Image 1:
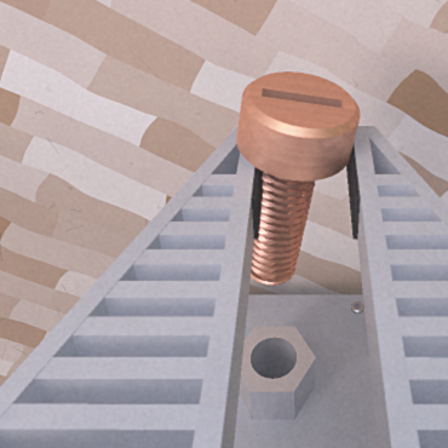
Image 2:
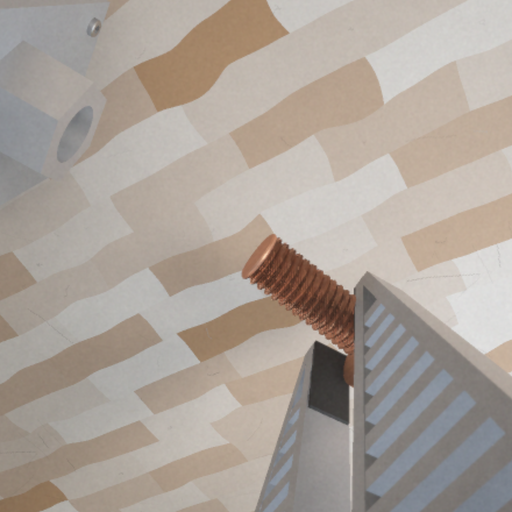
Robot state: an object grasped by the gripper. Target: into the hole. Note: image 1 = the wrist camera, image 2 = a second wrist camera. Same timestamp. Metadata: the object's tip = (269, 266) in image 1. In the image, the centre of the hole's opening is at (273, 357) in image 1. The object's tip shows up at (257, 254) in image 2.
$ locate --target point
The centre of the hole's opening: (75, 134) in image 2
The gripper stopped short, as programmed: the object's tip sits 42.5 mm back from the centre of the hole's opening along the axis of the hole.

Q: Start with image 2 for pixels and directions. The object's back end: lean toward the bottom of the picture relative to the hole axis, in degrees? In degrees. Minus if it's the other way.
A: 8
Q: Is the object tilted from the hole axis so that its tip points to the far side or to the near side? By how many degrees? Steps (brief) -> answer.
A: If it were straight, the object would be seen about 93° from end-on
It's seen about 99° from end-on
Its back end leans 99 - 93 = 6° to the far side, so its tip points to the near side
Answer: 6 deg to the near side
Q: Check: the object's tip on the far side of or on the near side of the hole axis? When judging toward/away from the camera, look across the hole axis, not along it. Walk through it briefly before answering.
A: Image 2: tip at (257, 254), hole at (75, 134)
Image 1: tip at (269, 266), hole at (273, 357)
Let g be the gap along the axis, d the offset away from image 2's camera, and s the offset downward in image 2
s ≈ 3.0 mm
In image 2 it looks 39.3 mm out along the axis: 0.96 g + 0.29 d = 39.3
In image 1 it looks 0.1 mm across the axis (right is positive): 0.54 d + 0.84 s = 0.1
Solving: g = 42.3 mm, d = -4.5 mm
Answer: near side
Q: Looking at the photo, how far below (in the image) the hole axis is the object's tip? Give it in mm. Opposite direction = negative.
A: 3.0
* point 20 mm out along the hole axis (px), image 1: (271, 310)
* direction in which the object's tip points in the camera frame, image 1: [-0.17, 0.83, 0.53]
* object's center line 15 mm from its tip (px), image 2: (311, 295)
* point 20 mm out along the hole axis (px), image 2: (167, 187)
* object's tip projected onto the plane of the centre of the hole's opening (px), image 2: (61, 144)
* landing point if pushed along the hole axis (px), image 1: (275, 375)
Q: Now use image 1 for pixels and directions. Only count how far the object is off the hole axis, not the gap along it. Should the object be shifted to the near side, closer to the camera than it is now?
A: No
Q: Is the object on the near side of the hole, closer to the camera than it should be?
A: Yes
